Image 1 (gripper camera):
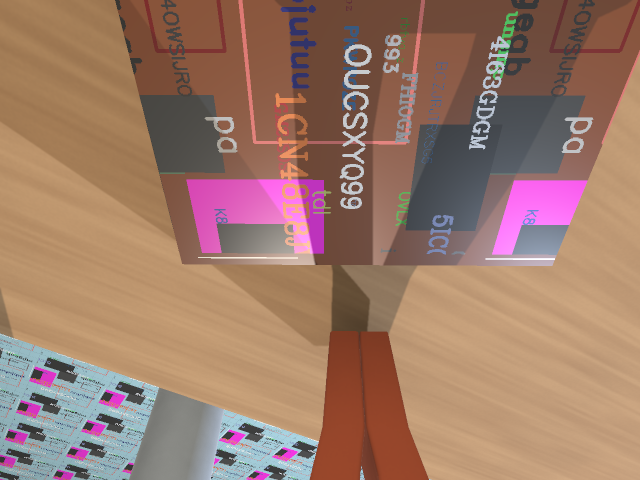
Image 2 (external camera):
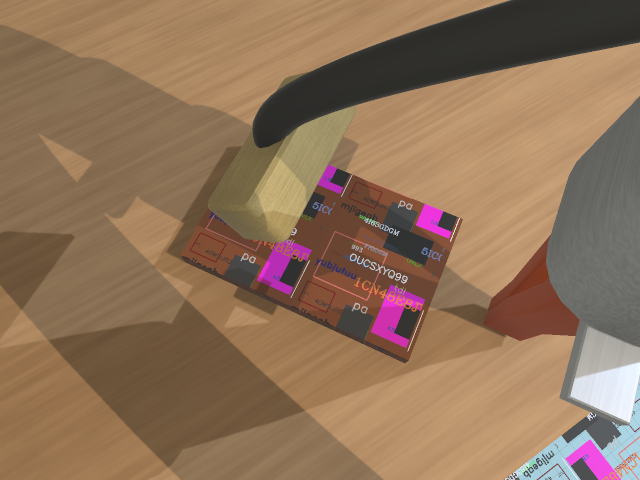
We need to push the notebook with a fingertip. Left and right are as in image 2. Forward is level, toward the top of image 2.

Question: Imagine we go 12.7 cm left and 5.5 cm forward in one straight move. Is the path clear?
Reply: No.
